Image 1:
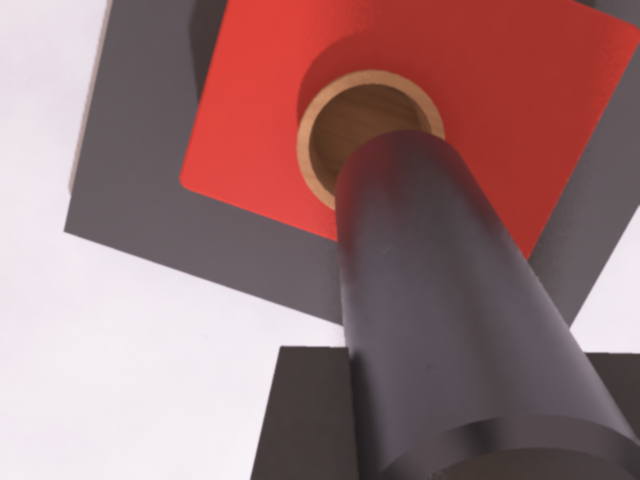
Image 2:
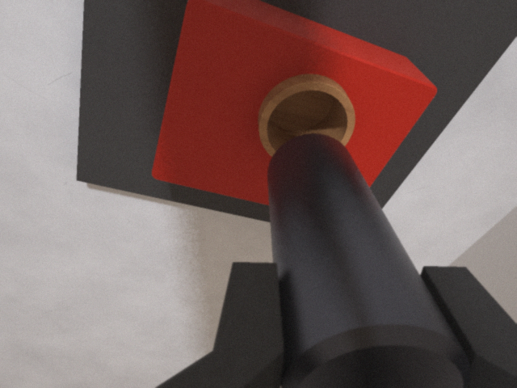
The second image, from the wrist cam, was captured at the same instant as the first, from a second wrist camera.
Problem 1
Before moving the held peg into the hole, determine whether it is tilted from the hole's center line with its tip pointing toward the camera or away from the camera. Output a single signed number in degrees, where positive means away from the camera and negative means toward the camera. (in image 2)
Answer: 11.4
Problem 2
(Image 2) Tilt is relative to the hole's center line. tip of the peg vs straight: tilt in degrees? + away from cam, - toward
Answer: +11.4°
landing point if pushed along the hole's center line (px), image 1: [388, 161]
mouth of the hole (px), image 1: [370, 148]
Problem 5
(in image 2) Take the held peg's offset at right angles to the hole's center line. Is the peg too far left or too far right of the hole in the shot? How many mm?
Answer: Left, 4 mm
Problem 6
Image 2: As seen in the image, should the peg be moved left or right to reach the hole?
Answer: Right
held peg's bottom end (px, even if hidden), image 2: [309, 172]
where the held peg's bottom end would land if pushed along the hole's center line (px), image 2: [295, 120]
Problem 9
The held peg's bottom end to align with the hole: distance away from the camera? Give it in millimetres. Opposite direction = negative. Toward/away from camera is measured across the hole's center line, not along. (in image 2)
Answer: 5
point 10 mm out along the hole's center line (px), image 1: [372, 153]
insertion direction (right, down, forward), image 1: [0.04, -0.32, 0.95]
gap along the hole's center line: 37 mm
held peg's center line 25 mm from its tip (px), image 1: [418, 246]
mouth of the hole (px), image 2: [307, 128]
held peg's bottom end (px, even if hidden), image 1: [401, 191]
